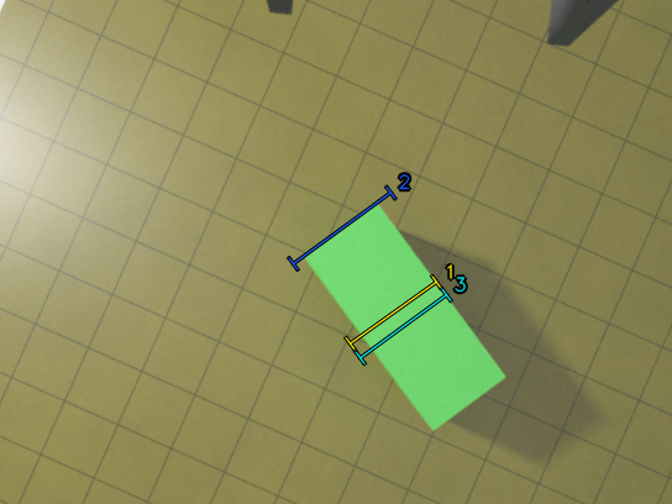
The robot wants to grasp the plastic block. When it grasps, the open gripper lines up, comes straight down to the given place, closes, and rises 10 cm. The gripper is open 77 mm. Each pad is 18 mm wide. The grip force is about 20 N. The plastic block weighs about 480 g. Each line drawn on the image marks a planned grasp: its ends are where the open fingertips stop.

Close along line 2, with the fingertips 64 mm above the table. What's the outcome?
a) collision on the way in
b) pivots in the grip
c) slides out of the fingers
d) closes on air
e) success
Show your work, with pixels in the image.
Open fingertips: [293, 263] and [390, 192]
Way in: clear.
The fingers overlap it by 4 mm from their tips.
Width at the pads: 56 mm
Once gripped, the pads press on it head-on.
Weight: about 480 g
Center of mass: [396, 313], 65 mm horizontally from the middle of where it's gripped
That's more twist than the pads can resist.
Answer: b
